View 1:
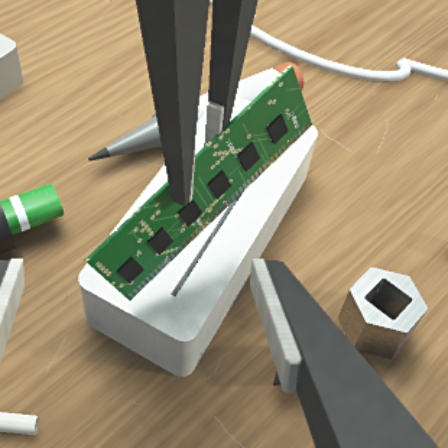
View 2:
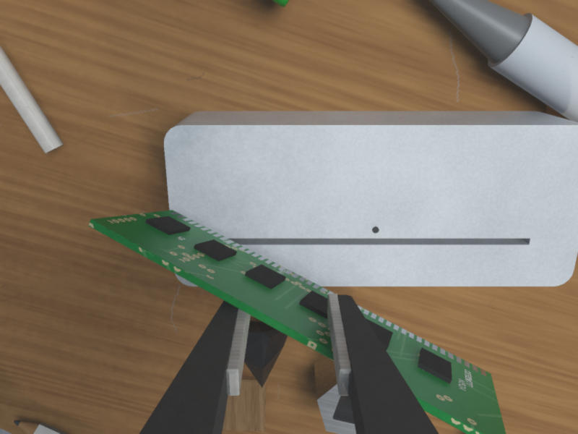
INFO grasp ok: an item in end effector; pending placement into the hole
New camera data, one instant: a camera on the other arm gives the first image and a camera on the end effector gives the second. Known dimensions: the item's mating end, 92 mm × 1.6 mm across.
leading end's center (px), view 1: (221,210)
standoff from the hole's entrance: 22.0 mm
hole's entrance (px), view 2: (374,241)
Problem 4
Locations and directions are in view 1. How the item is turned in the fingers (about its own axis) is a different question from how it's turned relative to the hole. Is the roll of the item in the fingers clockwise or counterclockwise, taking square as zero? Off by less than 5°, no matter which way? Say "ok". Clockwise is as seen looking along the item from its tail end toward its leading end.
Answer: clockwise
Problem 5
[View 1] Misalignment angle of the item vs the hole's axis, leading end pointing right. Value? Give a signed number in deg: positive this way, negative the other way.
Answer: 19.7
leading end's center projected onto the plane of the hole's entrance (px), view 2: (313,253)
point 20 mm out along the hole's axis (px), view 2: (387,270)
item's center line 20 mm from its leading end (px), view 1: (204,183)
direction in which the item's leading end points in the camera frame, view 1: [0.39, 0.52, 0.76]
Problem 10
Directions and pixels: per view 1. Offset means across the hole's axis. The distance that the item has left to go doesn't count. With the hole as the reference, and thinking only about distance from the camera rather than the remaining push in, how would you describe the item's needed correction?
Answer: Further from the camera
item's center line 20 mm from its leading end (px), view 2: (295,306)
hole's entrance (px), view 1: (229,208)
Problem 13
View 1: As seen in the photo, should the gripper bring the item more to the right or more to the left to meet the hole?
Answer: It should bring it more to the right.
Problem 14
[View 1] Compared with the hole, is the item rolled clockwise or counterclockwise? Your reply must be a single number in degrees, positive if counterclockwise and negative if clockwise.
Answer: -21.6
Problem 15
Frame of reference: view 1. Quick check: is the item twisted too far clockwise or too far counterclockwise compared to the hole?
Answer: clockwise
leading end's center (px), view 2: (317,287)
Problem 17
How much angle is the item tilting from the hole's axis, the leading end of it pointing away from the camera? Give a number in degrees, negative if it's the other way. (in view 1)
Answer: 11.3
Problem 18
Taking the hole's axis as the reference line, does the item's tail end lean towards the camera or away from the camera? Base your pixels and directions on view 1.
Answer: towards
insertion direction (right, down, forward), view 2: [0.00, -0.33, 0.94]
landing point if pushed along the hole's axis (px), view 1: (217,245)
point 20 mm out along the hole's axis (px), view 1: (234,176)
